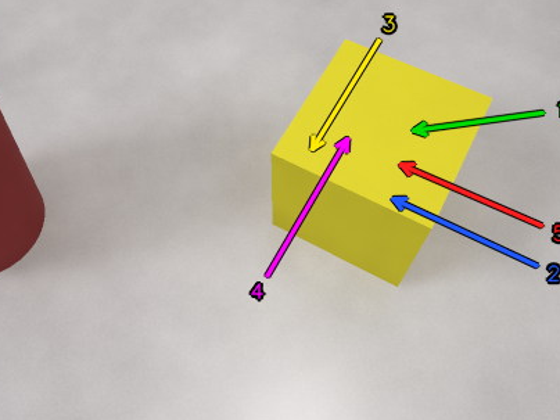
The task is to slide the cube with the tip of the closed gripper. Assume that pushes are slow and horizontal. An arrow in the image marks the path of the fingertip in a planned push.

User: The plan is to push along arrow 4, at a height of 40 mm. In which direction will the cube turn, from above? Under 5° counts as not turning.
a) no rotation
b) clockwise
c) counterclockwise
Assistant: b

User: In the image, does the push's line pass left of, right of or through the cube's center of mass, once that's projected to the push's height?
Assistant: Left of it

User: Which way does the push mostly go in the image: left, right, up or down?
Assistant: up
